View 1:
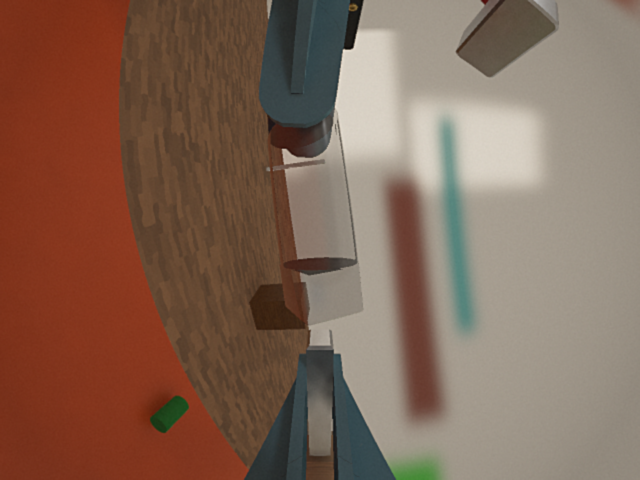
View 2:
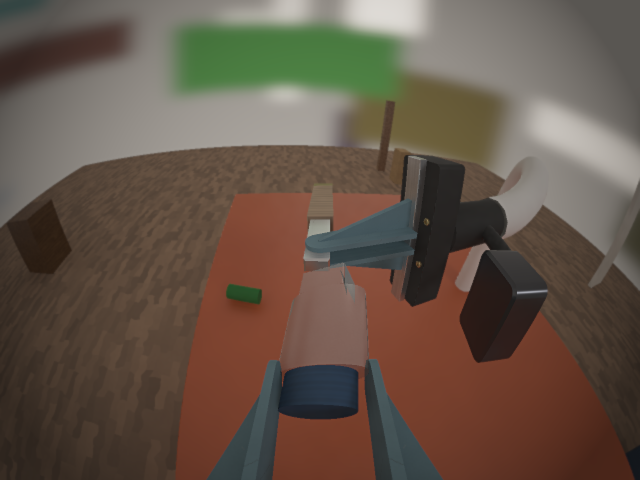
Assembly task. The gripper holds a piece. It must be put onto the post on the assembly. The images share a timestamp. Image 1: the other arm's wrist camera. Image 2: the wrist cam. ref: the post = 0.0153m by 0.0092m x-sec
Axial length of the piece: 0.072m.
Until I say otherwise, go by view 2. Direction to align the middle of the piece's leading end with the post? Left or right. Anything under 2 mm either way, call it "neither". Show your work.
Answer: Leading end at (329, 279), post at (316, 266)
Gap along the axis ≈ 13.5 mm
Pushed straight on, it lands at (329, 265)
Its miss has a component of 12.6 px right
Scale that way ≈ 1.71 px/mm
Offset = 12.6 / 1.71 = 7.4 mm
=> Left
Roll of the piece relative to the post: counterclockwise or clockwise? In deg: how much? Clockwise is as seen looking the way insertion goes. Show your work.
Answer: Across its leading end, its midline runs from (309, 284) to (350, 273)
Matched to the post, that would run from (307, 278) to (351, 280)
So it's rolled about 22° counterclockwise
=> 22° counterclockwise
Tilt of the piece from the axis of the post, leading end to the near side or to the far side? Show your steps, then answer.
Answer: If it were straight, the piece would be seen about 36° from end-on
It's seen about 43° from end-on
Its rear end leans 43 - 36 = 7° to the far side, so its leading end points to the near side
=> Near side
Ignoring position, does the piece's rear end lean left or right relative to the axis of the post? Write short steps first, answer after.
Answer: Leading end at (329, 279)
50 mm back along its center line: (321, 362)
If it were straight, that would be at (328, 354)
The difference has a component of 5.9 px left
At about 2.53 px/mm, that's 5.9 / 2.53 = 2.3 mm
Its rear end leans asin(2.3 / 50) = 3° that way, so its leading end points right
=> Left
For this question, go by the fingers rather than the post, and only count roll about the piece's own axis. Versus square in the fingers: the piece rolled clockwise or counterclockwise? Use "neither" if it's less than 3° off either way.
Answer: Counterclockwise
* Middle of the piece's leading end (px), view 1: (321, 309)
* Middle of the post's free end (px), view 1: (319, 336)
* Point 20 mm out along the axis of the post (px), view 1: (319, 283)
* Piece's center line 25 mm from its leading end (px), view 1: (311, 229)
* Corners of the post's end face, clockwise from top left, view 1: (310, 329), (329, 329), (330, 345), (309, 345)
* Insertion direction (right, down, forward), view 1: [0.00, 1.00, 0.08]
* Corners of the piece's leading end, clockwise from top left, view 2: (302, 273), (344, 261), (355, 285), (315, 294)
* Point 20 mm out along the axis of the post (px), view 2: (314, 287)
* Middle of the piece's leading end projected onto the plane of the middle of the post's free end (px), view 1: (321, 346)
